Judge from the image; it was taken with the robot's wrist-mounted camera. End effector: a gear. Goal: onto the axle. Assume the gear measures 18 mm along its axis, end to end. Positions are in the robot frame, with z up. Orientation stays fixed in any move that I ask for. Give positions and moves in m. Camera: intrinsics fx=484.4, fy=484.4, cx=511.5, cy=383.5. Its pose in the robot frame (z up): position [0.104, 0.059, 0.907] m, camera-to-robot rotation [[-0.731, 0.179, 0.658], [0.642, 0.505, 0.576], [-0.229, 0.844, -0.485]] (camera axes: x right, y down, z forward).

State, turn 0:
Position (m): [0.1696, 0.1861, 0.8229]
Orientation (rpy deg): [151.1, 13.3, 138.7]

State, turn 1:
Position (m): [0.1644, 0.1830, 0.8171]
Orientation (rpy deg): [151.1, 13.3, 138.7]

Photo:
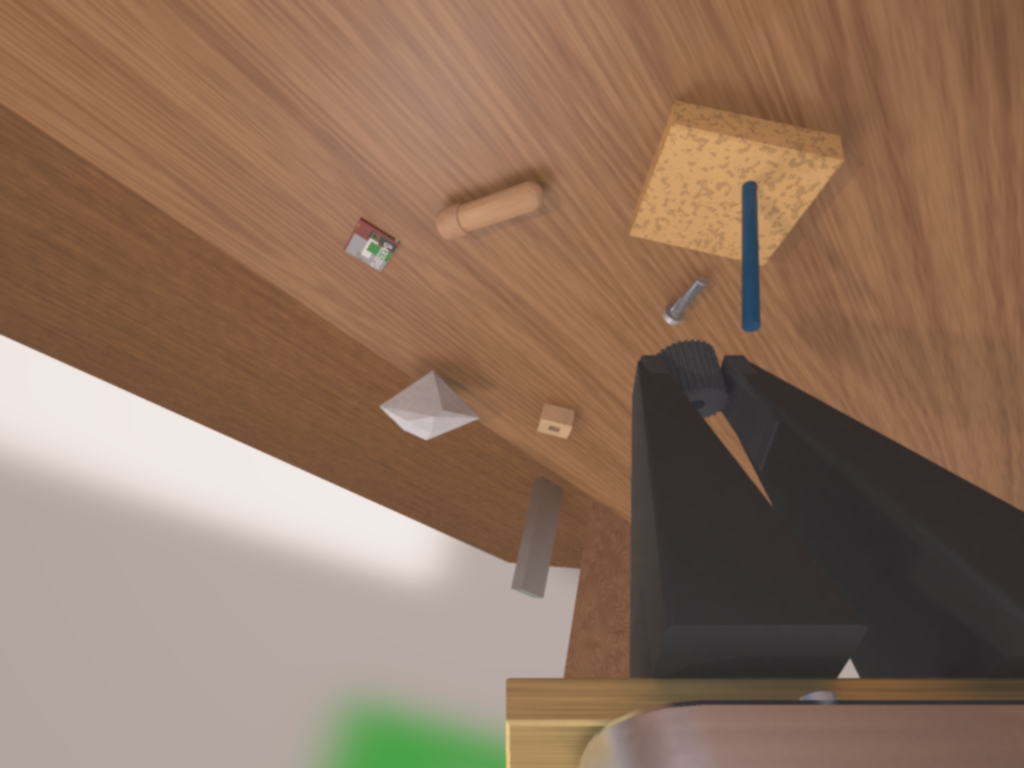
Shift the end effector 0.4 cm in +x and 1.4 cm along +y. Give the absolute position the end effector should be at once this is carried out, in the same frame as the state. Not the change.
[0.1684, 0.1970, 0.8171]

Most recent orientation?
[151.1, 13.3, 138.7]
